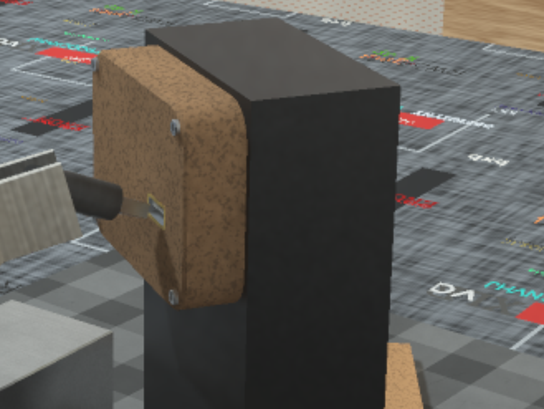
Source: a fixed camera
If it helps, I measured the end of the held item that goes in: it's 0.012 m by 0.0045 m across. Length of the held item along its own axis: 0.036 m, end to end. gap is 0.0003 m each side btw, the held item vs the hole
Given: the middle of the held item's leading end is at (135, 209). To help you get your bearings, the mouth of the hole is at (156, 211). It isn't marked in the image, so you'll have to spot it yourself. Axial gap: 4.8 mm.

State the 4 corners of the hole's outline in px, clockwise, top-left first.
(148, 196), (164, 210), (163, 226), (148, 212)
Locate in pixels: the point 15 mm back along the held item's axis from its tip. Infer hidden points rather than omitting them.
(96, 198)
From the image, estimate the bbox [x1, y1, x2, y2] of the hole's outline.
[148, 196, 164, 226]
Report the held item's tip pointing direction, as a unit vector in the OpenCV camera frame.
[0.75, 0.20, 0.63]
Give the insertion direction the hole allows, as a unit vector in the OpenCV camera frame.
[0.95, -0.11, 0.30]
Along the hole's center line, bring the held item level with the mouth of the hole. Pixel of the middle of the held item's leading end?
(151, 207)
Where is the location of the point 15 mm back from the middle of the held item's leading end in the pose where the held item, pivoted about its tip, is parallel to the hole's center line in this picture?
(85, 215)
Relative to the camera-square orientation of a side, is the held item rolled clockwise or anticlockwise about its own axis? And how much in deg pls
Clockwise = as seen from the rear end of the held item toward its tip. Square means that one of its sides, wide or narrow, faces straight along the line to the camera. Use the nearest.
2° anticlockwise
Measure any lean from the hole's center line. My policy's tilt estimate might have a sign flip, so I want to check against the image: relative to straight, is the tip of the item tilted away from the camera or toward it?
The tip is tilted away from the camera.
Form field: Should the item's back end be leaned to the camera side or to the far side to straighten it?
The back end should be leaned 24° to the far side.
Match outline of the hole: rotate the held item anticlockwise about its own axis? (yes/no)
no
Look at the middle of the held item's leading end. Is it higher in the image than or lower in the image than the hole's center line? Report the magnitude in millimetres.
1.3 mm higher
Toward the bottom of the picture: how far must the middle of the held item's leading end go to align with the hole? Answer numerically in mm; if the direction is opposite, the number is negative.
+1.3
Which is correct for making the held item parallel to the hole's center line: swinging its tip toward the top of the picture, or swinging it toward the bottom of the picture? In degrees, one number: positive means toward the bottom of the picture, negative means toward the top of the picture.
-16
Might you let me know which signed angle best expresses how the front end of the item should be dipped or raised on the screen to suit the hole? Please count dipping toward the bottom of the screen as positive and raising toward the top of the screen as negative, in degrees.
-16°
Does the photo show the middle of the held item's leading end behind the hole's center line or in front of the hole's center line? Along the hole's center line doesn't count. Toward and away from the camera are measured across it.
behind
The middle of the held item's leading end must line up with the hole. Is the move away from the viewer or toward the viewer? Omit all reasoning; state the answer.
toward
